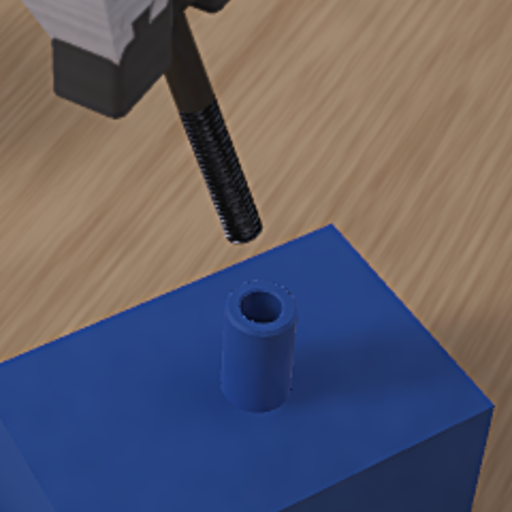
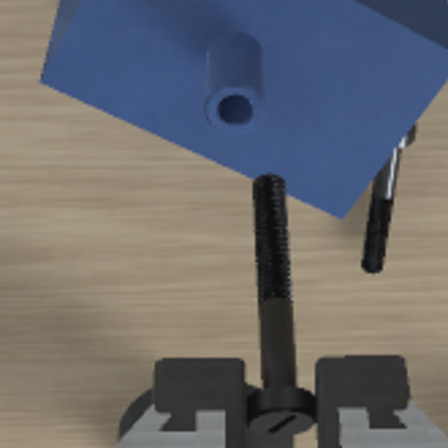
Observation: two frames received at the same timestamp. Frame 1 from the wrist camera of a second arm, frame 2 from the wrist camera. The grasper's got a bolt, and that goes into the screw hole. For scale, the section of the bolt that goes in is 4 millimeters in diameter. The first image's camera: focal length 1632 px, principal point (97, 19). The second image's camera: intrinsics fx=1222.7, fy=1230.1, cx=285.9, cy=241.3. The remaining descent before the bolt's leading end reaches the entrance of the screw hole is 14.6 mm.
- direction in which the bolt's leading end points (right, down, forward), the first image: [0.33, 0.83, 0.46]
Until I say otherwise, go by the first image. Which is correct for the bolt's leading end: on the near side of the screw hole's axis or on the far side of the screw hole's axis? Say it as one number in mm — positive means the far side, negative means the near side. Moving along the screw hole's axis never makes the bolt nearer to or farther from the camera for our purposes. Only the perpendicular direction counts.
-3.4
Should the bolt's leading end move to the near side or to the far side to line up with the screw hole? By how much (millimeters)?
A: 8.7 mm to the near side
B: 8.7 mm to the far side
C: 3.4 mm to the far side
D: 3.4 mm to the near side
C
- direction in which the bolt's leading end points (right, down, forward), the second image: [-0.05, -0.86, 0.51]
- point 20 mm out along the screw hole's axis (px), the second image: (233, 206)
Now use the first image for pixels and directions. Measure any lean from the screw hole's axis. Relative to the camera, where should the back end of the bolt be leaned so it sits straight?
Toward the camera
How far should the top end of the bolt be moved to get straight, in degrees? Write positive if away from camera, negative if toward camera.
-8°
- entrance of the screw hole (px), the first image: (261, 305)
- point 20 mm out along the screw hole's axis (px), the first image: (271, 171)
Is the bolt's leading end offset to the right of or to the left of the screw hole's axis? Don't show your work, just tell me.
left
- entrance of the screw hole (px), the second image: (234, 110)
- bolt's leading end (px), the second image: (268, 182)
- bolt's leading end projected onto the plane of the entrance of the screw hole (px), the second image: (266, 114)
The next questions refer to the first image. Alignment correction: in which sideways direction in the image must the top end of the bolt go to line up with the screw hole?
Right
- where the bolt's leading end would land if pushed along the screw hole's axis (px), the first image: (238, 328)
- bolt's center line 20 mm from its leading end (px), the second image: (277, 336)
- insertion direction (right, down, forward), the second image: [-0.03, -0.62, 0.78]
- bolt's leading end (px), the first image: (244, 232)
